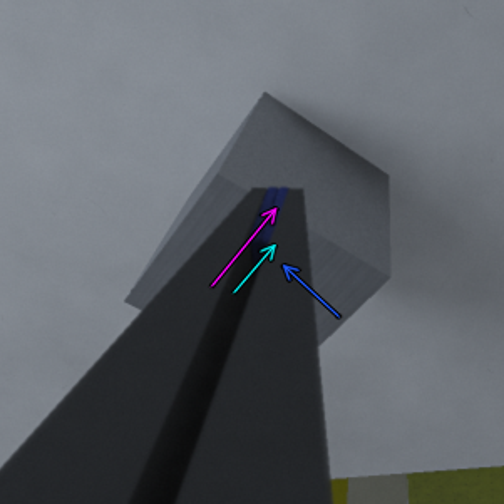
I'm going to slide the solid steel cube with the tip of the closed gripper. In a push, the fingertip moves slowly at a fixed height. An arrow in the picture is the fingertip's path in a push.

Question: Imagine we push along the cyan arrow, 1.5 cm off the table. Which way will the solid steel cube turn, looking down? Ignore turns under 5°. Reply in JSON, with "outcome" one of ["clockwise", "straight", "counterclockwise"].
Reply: {"outcome": "counterclockwise"}
